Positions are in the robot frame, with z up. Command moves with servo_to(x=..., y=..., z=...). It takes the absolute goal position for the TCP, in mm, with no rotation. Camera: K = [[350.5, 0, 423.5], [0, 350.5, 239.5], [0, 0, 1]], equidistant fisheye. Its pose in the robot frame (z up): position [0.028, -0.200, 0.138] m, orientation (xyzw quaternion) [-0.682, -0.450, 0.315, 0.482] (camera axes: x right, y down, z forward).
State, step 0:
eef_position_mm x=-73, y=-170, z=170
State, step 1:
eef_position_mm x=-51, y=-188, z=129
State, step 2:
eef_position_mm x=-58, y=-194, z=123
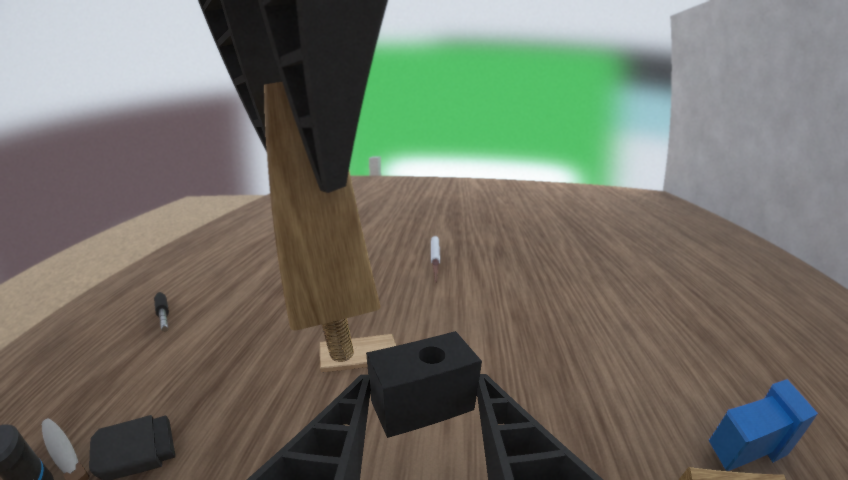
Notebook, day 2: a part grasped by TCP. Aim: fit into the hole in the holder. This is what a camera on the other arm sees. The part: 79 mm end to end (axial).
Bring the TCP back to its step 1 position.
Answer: servo_to(x=-51, y=-188, z=129)

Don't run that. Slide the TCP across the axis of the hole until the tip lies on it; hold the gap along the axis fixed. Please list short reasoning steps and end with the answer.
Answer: Now at x=-58, y=-194, z=123
Move by x=10, y=27, z=0
x: -58 + 10 = -48
y: -194 + 27 = -167
z: 123 + 0 = 123
Answer: servo_to(x=-48, y=-167, z=123)

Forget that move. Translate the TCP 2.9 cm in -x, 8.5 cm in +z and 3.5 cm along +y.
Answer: servo_to(x=-87, y=-159, z=208)
